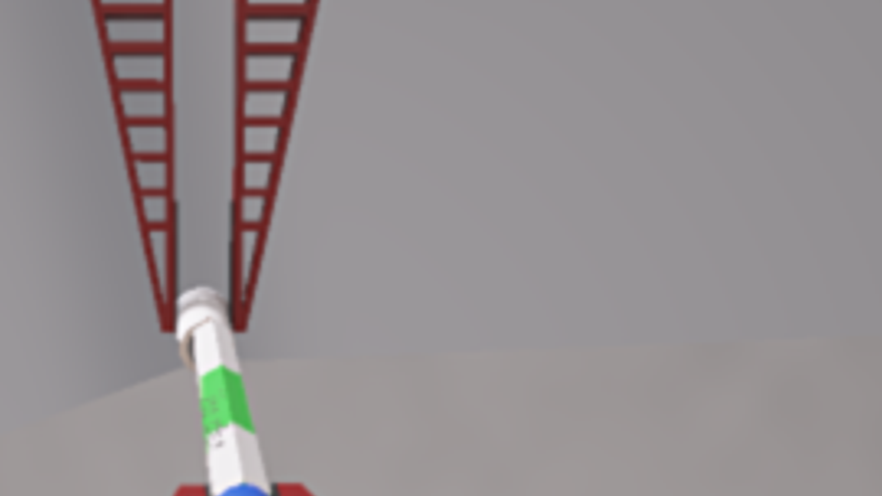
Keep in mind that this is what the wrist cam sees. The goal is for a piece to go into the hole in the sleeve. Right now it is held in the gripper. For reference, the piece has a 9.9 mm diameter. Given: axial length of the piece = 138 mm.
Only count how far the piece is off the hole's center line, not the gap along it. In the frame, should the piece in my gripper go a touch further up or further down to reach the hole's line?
down
